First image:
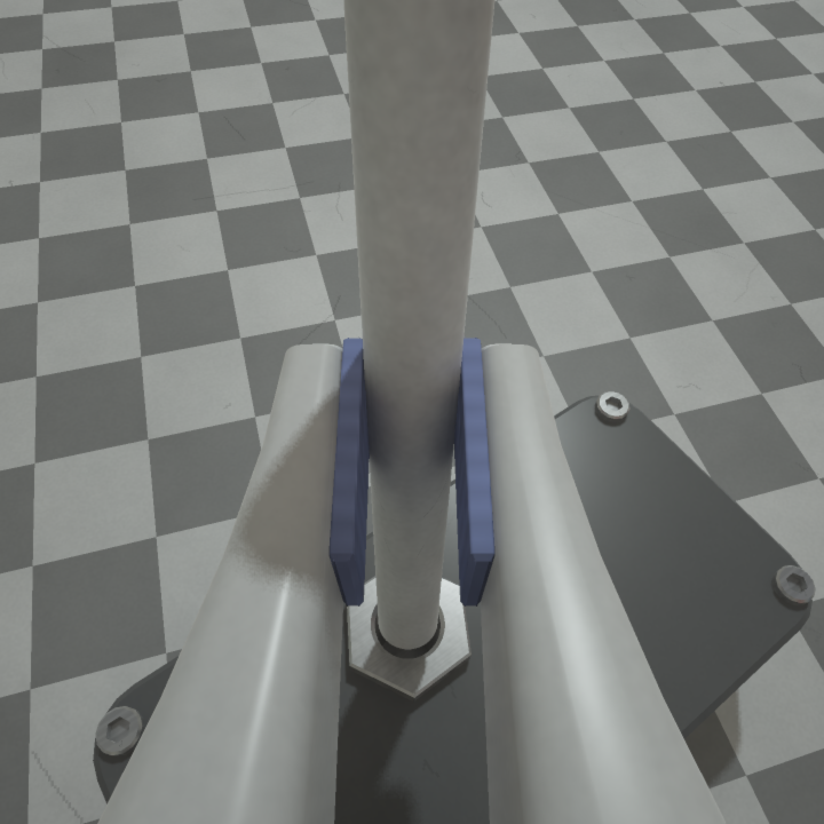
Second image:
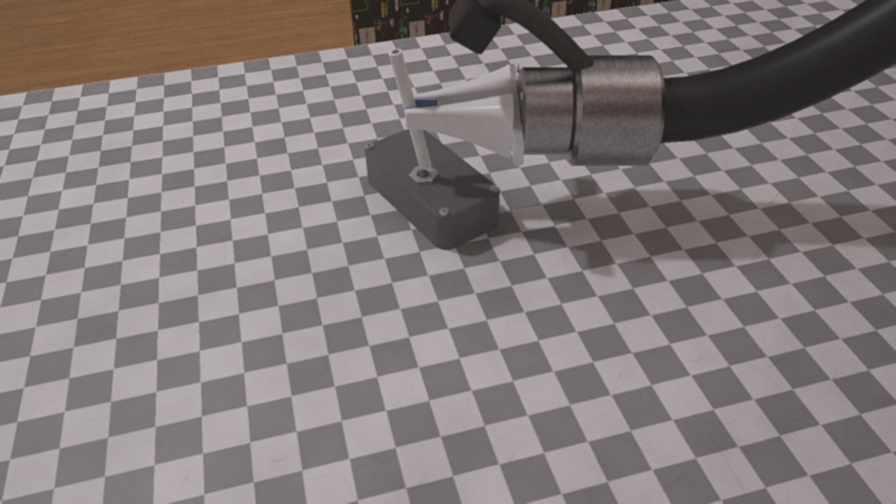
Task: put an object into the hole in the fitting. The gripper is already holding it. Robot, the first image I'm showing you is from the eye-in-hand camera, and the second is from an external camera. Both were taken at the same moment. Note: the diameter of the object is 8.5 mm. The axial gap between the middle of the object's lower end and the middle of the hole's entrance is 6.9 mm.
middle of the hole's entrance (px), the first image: (407, 623)
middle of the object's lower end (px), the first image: (407, 620)
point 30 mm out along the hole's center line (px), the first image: (416, 552)
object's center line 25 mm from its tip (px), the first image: (409, 523)
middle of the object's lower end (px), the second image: (425, 165)
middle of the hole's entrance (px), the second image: (423, 173)
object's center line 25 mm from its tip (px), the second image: (417, 136)
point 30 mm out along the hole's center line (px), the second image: (422, 137)
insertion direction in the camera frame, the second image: [0.02, 0.75, 0.66]
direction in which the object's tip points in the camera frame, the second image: [0.19, 0.72, 0.67]
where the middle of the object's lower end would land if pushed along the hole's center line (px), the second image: (425, 173)
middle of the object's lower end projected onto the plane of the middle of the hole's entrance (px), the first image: (406, 632)

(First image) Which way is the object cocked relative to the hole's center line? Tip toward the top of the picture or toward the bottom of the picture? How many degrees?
10° down

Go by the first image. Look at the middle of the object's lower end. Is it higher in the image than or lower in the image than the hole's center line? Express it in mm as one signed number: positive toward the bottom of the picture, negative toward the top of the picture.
1.4

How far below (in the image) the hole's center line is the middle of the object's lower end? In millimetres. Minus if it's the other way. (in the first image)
1.4

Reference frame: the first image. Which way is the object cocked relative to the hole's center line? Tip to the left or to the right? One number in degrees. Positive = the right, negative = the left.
1

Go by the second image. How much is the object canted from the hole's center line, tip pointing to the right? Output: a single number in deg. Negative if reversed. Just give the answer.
10

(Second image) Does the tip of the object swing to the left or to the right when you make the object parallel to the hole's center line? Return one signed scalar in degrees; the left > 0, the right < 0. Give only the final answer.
10
